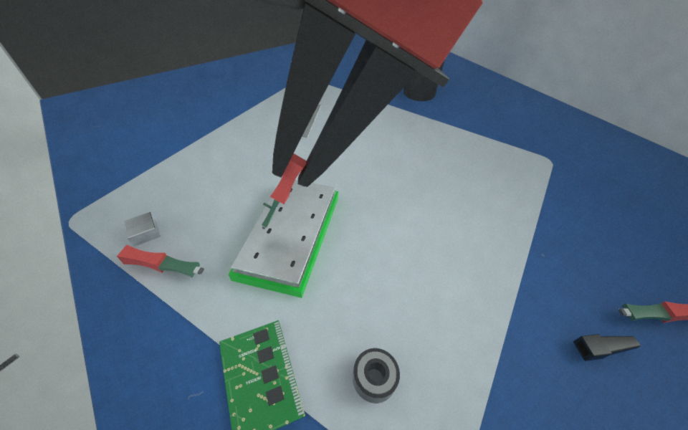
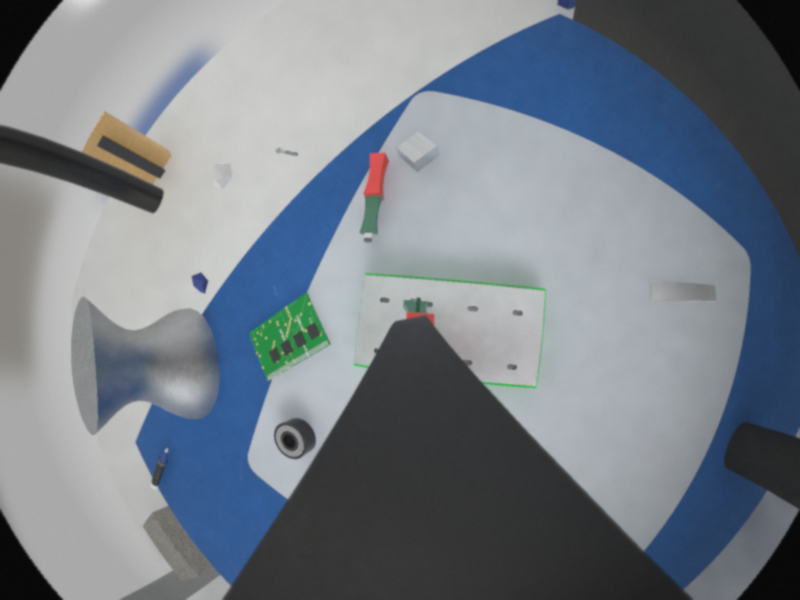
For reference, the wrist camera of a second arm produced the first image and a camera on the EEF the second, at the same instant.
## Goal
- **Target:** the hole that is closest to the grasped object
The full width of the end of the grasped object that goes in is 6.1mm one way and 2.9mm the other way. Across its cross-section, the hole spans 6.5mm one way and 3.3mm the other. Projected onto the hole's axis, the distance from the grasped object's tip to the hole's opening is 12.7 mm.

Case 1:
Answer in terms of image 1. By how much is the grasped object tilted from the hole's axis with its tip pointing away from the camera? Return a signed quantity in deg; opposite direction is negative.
0
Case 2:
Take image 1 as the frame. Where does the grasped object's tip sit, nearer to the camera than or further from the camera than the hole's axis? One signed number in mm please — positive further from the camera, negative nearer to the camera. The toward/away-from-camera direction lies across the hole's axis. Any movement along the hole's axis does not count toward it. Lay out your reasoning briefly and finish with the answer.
Tip at [264, 227], hole at [269, 230]
Gap along the axis ≈ 12.7 mm
Pushed straight in, it lands at [266, 236]
Its miss has a component of 4.5 px nearer to the camera
Scale that way ≈ 0.86 px/mm
Offset = 4.5 / 0.86 = 5.2 mm
=> -5.2
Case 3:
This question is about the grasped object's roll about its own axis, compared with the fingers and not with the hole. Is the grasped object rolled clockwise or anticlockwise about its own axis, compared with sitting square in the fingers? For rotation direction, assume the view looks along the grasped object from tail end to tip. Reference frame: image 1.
Clockwise
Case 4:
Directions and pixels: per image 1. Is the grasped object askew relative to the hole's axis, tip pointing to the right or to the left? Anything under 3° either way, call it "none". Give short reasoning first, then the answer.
Tip at [264, 227]
50 mm back along its center line: [286, 183]
If it were straight, that would be at [253, 183]
The difference has a component of 32.5 px to the right
At about 1.35 px/mm, that's 32.5 / 1.35 = 24.1 mm
Its tail end leans asin(24.1 / 50) = 29° that way, so its tip points to the left
=> Left
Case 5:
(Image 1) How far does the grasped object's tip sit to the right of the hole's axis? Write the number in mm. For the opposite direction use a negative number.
-3.3
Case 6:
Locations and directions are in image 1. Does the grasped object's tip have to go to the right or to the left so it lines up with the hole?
Right
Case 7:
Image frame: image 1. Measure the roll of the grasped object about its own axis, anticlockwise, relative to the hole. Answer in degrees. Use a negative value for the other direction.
1
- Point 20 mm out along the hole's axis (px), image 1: [265, 216]
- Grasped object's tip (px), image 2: [414, 301]
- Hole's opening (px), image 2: [427, 304]
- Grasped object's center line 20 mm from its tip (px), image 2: [416, 313]
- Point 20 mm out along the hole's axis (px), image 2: [423, 300]
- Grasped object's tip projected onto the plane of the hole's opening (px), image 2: [418, 303]
